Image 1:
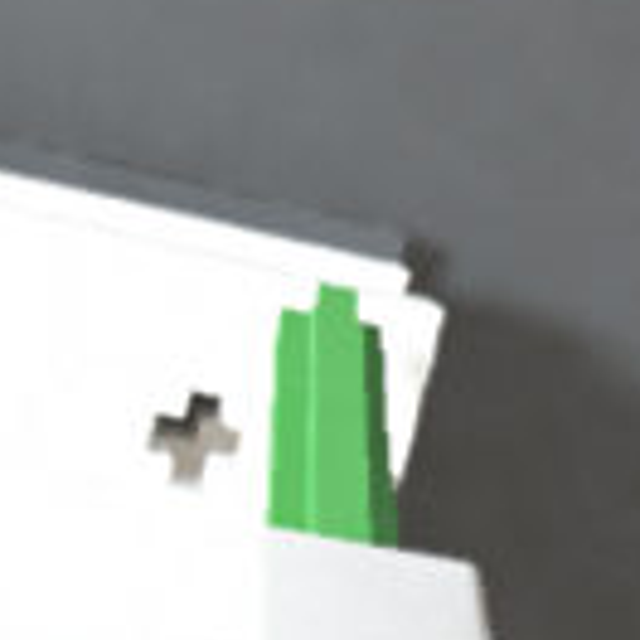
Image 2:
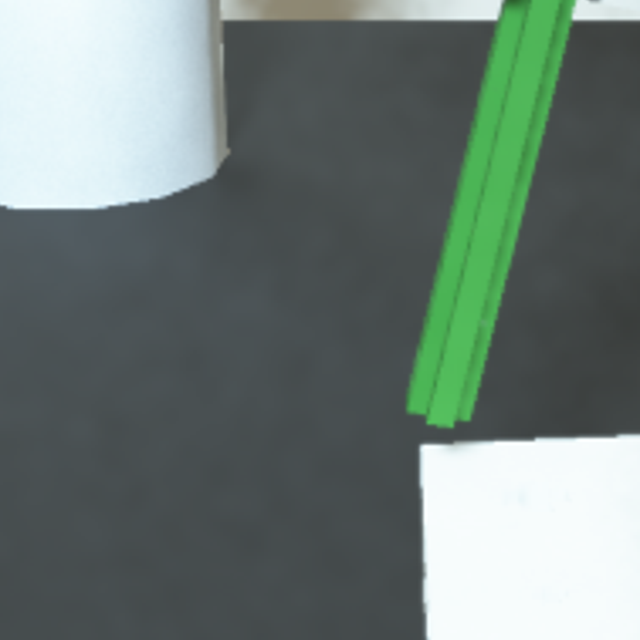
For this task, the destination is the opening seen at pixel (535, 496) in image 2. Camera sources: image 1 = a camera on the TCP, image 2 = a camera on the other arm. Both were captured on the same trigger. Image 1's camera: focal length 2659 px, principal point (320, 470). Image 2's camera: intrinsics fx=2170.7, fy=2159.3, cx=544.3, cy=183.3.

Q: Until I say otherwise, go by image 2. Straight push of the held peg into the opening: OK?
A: No. Tilt the held peg's back end 14 degrees to the left and 2 degrees further from the camera, pivoting on its leading end. Turn it 3 degrees clockwise, as seen from its back end. Shift the held peg 10.7 mm to the right and 5.2 mm nearer to the camera. Then slide it straight in.
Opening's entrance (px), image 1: (198, 441)
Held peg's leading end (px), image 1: (327, 333)
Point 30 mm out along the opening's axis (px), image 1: (230, 549)
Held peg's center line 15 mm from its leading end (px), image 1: (328, 428)
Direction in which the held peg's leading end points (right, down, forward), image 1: [0.00, -0.43, 0.90]
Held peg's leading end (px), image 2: (437, 410)
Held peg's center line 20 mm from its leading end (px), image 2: (477, 250)
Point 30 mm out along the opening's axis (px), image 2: (532, 244)
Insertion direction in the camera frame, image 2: [0.01, 0.94, 0.34]
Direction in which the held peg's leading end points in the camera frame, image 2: [-0.23, 0.91, 0.35]
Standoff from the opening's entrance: 8.3 mm
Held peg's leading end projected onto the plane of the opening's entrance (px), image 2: (439, 476)
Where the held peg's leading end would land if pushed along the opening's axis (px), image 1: (314, 313)
